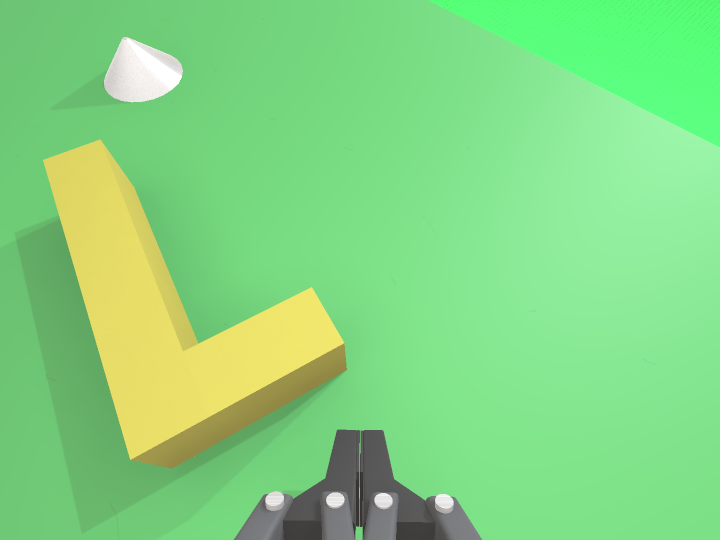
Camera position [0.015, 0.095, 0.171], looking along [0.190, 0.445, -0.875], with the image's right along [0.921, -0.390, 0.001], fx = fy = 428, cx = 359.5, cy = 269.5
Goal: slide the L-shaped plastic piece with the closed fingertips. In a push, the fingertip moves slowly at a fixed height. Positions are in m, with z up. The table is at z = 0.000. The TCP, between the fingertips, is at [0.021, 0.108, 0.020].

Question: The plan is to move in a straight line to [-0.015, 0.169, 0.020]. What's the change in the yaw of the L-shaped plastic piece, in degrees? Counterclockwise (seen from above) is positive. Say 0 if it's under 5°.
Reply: 0

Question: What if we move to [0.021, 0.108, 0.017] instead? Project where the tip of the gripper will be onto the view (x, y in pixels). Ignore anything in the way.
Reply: [359, 456]

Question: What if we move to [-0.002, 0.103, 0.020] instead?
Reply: [296, 504]
